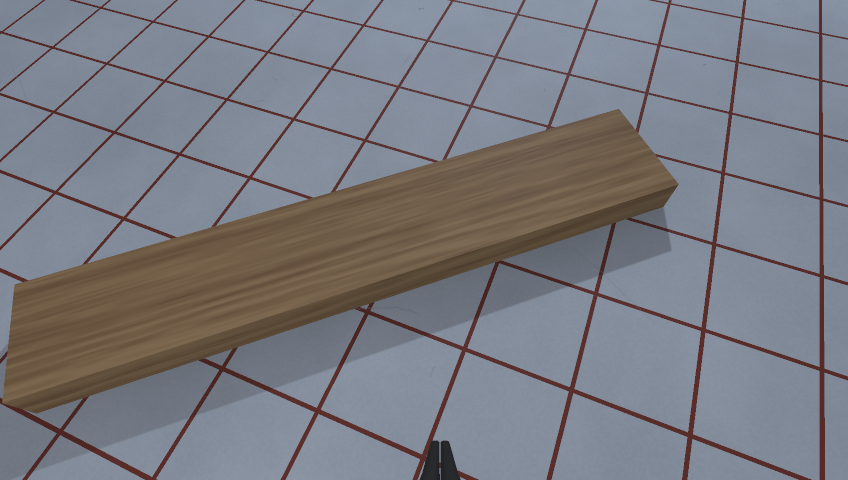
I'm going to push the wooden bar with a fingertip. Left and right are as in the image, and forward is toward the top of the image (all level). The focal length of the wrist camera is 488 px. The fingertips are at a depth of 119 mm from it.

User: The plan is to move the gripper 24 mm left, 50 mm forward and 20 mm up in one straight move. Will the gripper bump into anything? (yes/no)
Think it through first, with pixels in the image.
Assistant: Path of the gripper's tip: (440, 456) to (345, 241)
Height above the table: 8 mm to 27 mm
Nothing is in the way.
Answer: no

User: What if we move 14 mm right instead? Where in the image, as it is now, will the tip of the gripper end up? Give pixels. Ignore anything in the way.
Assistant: (499, 456)
